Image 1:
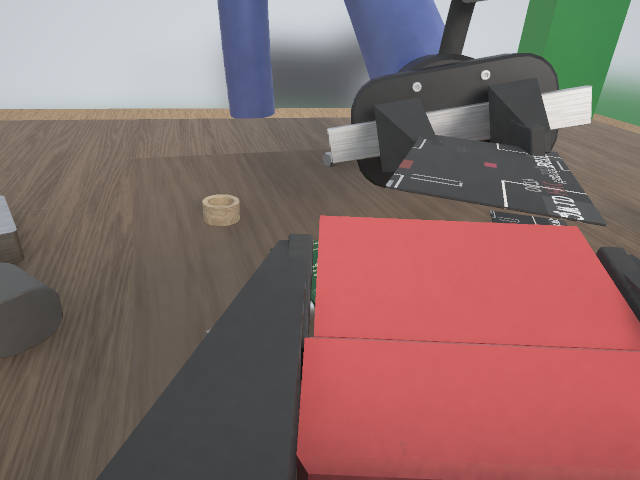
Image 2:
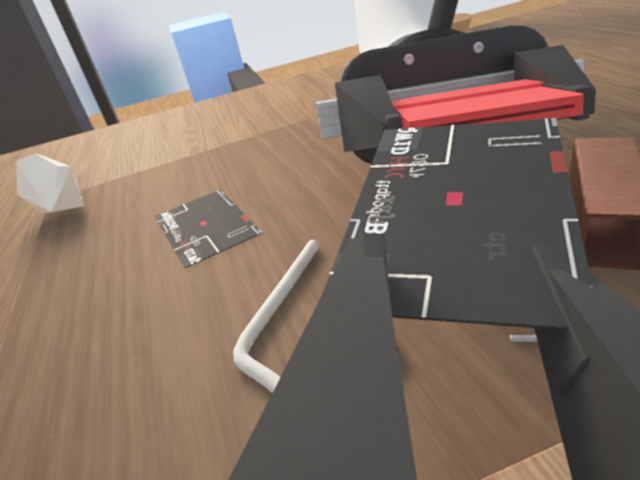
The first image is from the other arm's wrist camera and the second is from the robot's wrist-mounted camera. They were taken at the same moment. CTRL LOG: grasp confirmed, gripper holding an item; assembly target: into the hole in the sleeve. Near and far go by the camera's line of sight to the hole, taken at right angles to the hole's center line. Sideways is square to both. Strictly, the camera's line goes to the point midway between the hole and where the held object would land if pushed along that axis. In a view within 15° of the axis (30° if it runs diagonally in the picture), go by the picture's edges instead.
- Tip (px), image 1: [489, 204]
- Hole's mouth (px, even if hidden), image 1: [445, 232]
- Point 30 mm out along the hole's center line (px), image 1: [426, 167]
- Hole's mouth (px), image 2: [494, 118]
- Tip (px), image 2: [465, 125]
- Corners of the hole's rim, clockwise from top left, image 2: [419, 127], [572, 104], [571, 108], [419, 131]
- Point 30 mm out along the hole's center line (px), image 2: [527, 131]
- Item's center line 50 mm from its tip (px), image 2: [455, 213]
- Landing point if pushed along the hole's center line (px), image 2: [457, 120]
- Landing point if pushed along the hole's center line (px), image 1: [501, 231]
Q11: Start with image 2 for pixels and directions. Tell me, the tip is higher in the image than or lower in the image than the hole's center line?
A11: Lower
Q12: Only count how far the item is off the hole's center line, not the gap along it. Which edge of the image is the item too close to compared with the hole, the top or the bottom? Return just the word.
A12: bottom
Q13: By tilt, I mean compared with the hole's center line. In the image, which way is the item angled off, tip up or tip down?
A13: Tip up
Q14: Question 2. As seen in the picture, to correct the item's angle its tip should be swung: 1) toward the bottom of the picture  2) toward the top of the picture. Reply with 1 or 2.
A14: 1
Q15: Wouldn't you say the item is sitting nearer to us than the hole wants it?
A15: Yes
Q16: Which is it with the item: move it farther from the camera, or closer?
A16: Move it farther from the camera, 11 mm.
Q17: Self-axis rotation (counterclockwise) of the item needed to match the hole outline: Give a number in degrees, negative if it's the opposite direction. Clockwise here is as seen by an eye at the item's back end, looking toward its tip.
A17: 0
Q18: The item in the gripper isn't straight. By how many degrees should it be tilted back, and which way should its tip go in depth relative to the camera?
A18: 6°, tip toward the camera
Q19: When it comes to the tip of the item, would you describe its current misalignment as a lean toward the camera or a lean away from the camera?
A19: Away
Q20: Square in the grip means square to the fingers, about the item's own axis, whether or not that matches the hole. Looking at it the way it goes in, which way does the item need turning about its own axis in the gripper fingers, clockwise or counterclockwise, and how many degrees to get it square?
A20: 15° clockwise
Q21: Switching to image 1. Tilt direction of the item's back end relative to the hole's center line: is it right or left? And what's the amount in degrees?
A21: Right, 8 degrees
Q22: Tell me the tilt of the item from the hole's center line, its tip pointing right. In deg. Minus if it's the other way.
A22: -8
